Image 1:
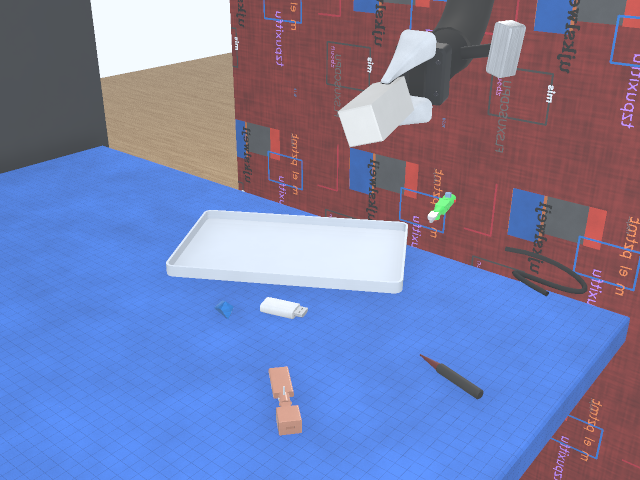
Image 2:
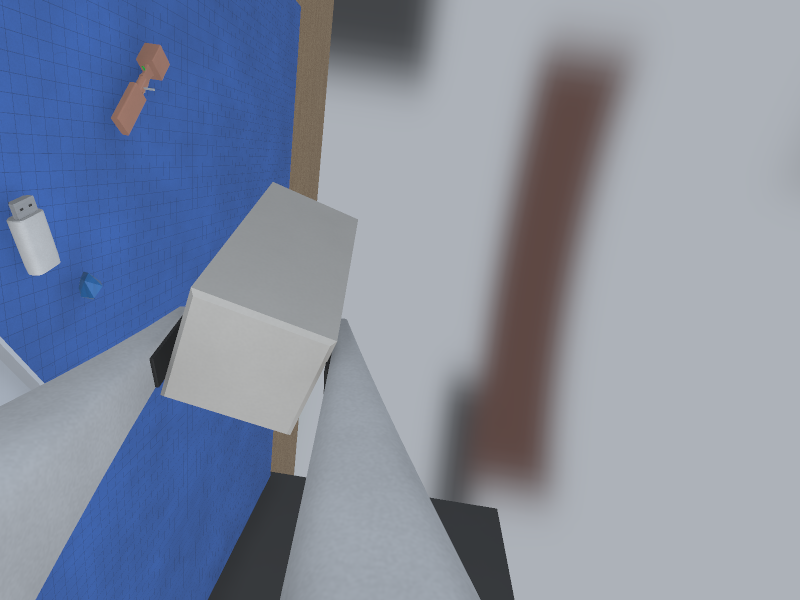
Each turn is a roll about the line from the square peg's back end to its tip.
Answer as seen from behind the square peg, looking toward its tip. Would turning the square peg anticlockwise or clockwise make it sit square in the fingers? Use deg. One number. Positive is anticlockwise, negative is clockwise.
20
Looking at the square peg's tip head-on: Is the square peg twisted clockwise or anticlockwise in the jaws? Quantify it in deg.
anticlockwise, 20°
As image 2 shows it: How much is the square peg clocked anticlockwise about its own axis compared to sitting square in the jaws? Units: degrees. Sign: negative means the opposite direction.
-20
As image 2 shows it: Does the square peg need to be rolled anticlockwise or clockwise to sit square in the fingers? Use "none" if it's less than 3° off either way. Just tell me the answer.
anticlockwise
